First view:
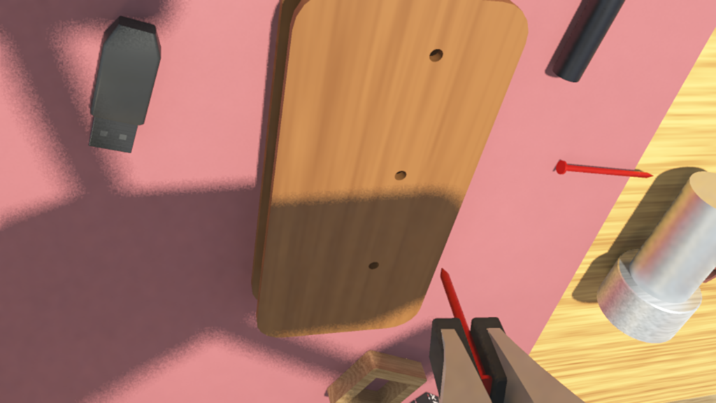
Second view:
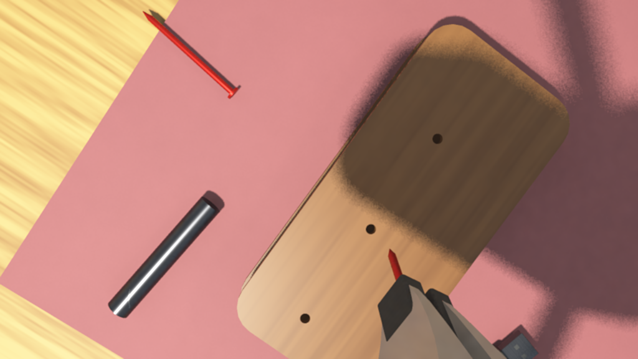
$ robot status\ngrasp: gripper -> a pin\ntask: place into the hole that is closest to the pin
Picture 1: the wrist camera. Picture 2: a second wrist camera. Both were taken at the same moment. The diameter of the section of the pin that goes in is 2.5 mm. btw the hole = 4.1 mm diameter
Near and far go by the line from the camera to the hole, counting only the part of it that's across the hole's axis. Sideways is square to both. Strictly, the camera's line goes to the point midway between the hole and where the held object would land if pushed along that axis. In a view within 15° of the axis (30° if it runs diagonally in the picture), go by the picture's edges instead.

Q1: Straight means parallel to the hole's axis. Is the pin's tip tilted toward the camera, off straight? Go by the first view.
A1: No.
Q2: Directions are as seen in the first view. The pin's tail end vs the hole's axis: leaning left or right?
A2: Left
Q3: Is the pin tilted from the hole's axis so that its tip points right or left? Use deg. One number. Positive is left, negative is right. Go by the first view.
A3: -2
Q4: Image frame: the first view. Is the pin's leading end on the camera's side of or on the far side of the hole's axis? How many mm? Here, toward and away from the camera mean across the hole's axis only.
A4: 0 mm
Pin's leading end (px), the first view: [441, 268]
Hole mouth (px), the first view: [400, 175]
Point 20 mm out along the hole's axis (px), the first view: [419, 218]
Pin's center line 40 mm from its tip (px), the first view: [475, 363]
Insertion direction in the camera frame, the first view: [-0.23, -0.68, 0.70]
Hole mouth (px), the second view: [370, 229]
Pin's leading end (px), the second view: [389, 249]
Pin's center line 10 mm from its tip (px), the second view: [395, 267]
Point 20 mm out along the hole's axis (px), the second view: [379, 238]
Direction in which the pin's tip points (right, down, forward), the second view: [-0.06, -0.43, 0.90]
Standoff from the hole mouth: 40 mm
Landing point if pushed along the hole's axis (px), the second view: [370, 228]
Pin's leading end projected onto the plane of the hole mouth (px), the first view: [401, 175]
